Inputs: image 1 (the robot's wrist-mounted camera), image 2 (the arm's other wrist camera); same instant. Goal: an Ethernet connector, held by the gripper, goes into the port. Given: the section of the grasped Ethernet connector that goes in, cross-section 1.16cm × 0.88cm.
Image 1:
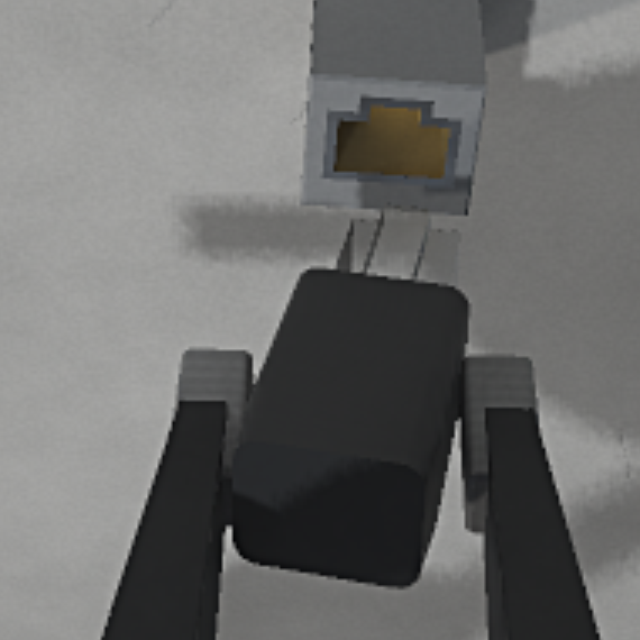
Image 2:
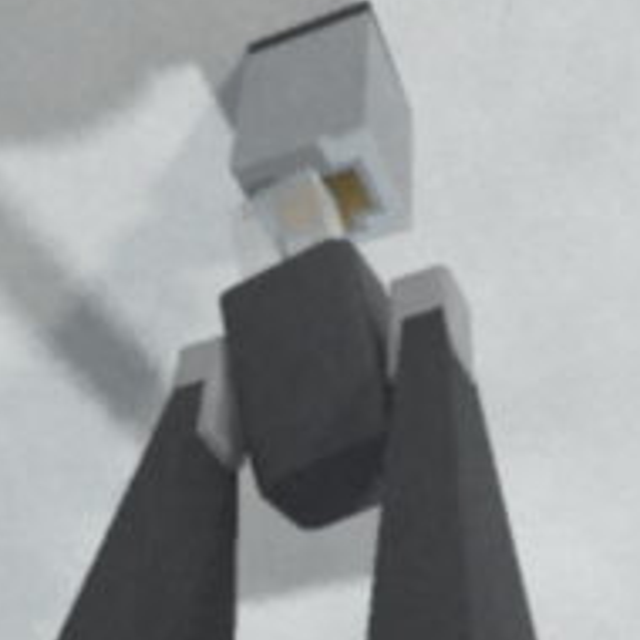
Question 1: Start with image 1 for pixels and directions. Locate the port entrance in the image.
[391, 149]

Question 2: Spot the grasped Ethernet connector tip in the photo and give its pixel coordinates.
[406, 250]

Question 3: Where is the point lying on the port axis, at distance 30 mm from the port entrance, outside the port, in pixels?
[393, 357]

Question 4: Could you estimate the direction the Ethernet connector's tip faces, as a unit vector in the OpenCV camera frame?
[0.20, -0.34, 0.92]

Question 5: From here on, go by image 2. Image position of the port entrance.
[322, 200]

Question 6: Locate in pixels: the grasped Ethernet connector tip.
[280, 202]

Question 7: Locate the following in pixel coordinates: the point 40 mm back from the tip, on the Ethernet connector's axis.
[347, 476]

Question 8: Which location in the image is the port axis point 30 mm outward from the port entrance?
[309, 369]

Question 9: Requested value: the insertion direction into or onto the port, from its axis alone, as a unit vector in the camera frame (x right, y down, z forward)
[0.08, -0.76, 0.64]

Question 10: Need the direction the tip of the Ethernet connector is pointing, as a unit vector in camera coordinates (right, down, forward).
[-0.16, -0.80, 0.57]

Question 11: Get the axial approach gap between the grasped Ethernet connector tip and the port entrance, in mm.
7.8 mm

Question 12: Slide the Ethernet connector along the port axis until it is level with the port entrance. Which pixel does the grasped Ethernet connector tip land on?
[284, 163]

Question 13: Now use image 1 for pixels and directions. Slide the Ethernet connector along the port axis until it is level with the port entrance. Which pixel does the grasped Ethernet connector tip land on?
[405, 201]

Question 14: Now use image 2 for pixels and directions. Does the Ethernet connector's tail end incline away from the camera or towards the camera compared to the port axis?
away

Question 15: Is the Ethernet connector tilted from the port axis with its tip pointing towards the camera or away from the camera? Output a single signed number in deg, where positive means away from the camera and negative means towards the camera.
-4

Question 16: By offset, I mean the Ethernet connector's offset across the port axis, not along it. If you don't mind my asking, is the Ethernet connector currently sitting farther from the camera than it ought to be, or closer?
closer

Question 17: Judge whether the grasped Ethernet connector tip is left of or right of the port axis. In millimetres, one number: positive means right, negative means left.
-5.3

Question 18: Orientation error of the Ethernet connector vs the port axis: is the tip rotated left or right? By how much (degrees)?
left, 14°
